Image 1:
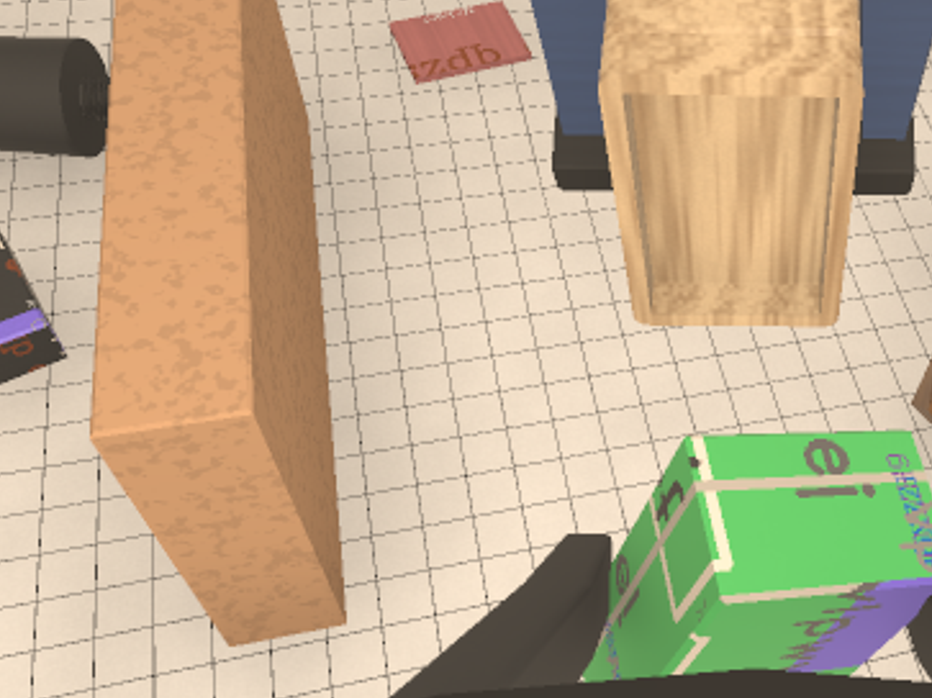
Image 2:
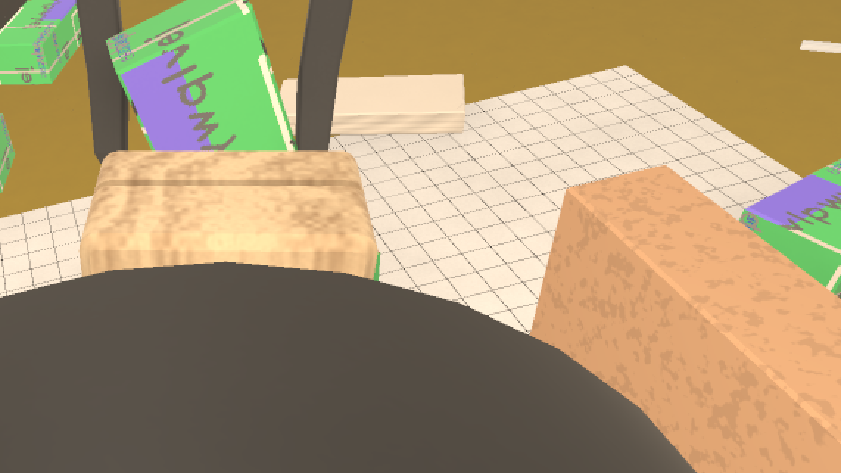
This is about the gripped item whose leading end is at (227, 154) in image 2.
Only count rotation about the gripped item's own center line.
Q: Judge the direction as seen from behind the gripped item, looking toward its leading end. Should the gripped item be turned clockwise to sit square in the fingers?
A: No
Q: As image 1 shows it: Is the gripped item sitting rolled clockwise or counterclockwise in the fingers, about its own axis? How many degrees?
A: 20 degrees clockwise
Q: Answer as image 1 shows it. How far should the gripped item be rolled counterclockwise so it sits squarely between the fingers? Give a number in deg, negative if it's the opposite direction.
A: 20
